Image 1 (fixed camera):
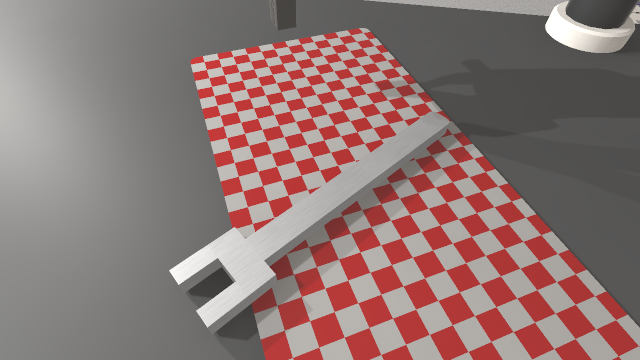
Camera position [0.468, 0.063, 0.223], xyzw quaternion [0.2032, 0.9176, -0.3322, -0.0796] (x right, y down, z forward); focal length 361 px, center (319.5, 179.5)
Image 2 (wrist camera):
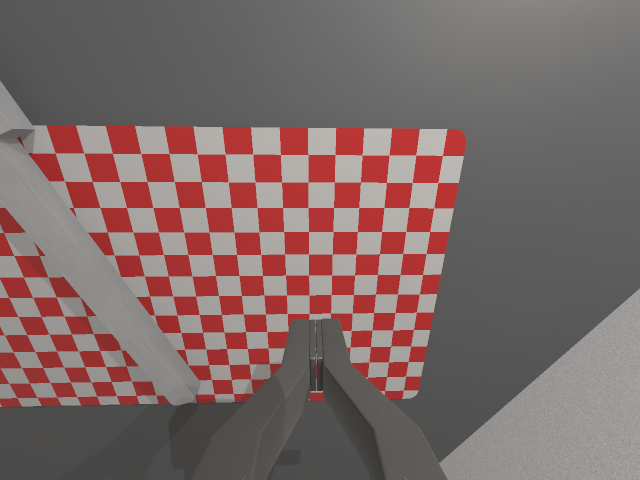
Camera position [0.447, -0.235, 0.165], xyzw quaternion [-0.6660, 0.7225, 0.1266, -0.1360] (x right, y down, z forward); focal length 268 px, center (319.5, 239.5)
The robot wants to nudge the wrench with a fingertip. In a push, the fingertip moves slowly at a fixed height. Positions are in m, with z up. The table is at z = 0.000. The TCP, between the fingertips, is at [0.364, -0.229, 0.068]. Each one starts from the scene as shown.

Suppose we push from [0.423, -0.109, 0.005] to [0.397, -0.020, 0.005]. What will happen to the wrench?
It slides, and turns counterclockwise by about 30° (seen from above).

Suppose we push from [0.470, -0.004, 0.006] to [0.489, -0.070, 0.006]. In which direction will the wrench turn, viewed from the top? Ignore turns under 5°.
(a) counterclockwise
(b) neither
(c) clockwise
c

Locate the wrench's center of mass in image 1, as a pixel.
[328, 201]

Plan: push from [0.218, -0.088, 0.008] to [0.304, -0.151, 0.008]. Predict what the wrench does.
It slides, and turns counterclockwise by about 20° (seen from above).

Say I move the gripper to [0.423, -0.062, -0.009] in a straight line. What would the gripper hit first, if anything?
The wrench

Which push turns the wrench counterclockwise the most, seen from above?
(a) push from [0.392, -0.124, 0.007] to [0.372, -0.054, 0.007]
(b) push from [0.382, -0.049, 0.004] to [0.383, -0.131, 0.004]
(b)

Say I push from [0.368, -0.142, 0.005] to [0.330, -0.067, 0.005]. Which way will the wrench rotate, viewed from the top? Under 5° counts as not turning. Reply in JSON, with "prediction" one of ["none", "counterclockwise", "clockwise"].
{"prediction": "clockwise"}

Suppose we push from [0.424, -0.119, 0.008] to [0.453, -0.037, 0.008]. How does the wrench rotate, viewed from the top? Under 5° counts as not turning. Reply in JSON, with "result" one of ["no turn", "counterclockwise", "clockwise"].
{"result": "counterclockwise"}

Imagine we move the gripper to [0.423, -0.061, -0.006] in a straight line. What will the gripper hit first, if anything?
The wrench

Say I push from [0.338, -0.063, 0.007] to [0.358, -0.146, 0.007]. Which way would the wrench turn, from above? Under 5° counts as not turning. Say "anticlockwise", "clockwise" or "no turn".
anticlockwise
